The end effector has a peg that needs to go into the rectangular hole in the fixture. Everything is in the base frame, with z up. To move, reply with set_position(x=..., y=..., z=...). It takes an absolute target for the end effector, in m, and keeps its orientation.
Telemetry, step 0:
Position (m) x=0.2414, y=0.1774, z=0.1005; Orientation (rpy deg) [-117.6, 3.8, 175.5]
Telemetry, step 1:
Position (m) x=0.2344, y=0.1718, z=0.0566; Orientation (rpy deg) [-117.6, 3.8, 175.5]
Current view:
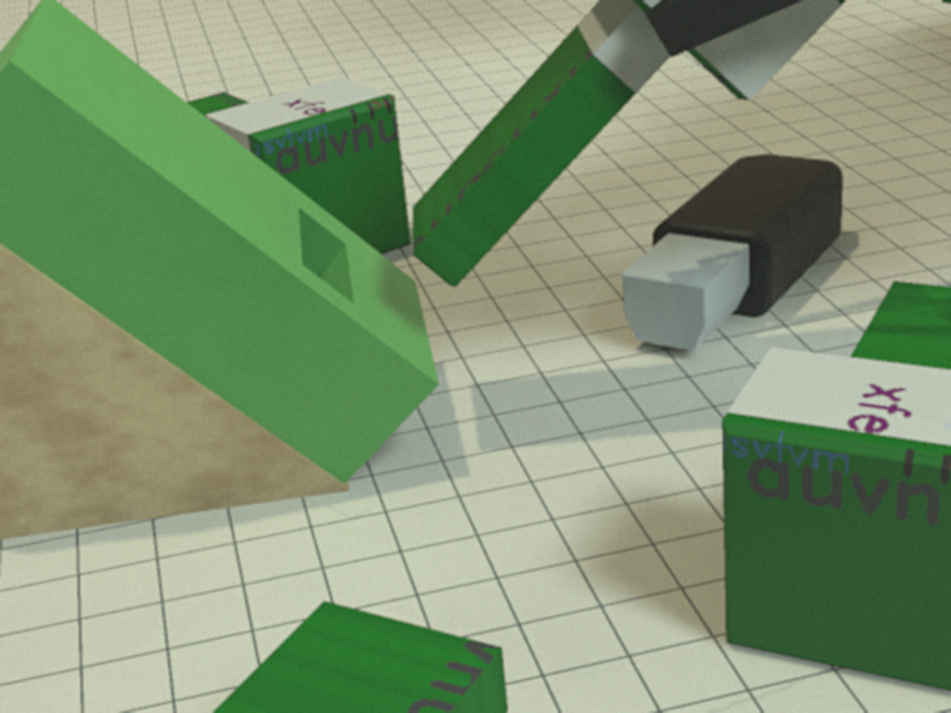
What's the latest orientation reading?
[-117.6, 3.8, 175.5]
